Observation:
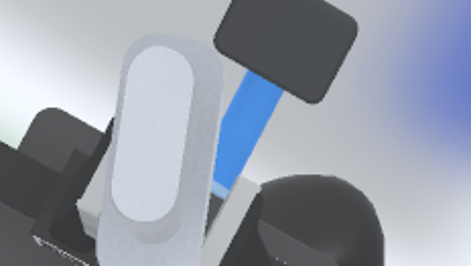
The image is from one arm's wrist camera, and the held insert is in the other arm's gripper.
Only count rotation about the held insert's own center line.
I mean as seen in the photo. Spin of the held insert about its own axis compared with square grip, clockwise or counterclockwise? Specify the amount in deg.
Counterclockwise, 19.3 degrees
